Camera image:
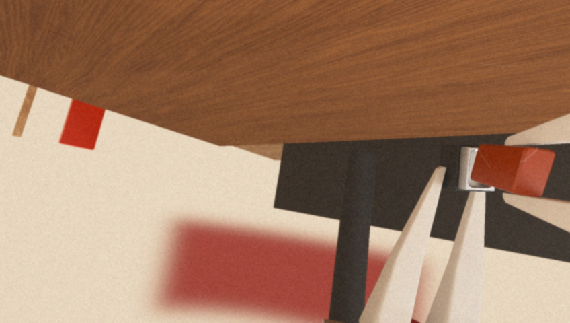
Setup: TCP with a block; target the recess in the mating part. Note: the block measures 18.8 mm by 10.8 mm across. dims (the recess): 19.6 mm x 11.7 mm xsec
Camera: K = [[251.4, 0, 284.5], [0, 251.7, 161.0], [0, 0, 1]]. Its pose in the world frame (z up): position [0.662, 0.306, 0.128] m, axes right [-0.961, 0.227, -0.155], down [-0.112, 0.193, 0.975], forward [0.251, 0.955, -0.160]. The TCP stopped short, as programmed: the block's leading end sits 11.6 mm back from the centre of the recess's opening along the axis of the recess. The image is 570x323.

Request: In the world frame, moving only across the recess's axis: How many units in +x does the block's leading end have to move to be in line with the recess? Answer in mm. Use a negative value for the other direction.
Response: -6.6
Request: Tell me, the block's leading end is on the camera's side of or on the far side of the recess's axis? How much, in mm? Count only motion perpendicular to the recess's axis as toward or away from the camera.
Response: camera's side, 6.6 mm
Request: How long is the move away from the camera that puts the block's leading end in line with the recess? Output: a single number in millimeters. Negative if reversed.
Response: 6.6
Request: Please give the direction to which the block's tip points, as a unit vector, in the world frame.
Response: [0.11, 0.95, -0.28]
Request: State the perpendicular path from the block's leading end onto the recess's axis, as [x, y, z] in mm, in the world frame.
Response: [-6.6, 1.8, 2.5]
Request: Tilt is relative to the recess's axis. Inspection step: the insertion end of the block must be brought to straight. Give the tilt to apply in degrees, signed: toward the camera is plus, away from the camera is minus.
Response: 4°
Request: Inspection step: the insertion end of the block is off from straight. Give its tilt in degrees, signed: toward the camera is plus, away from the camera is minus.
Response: -4°
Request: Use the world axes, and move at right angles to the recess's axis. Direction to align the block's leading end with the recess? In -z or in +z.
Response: +z
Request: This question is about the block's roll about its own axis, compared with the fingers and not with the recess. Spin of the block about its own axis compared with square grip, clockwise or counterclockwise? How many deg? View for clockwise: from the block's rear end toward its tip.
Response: clockwise, 9°
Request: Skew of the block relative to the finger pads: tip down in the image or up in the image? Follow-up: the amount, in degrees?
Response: up, 6°
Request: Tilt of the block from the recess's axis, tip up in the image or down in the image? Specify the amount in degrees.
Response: up, 4°
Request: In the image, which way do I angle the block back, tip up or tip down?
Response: Tip down
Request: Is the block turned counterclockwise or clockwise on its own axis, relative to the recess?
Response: clockwise
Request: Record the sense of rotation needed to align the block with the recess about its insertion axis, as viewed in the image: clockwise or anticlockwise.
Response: anticlockwise
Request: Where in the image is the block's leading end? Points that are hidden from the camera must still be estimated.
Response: (484, 163)
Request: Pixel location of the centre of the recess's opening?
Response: (481, 169)
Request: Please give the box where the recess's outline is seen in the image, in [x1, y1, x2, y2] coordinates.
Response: [469, 150, 494, 187]
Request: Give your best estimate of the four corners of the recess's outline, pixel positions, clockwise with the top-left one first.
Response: (471, 150), (494, 151), (491, 187), (469, 186)
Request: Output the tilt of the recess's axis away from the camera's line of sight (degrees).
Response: 34°
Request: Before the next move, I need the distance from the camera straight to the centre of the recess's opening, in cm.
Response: 17.3 cm
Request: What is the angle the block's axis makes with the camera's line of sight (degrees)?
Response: 30°
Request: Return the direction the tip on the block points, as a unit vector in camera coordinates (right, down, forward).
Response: [0.15, -0.11, 0.98]
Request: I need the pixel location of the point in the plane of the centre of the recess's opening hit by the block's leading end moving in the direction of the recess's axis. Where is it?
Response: (469, 162)
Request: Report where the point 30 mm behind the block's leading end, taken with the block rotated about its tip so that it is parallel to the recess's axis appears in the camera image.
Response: (542, 167)
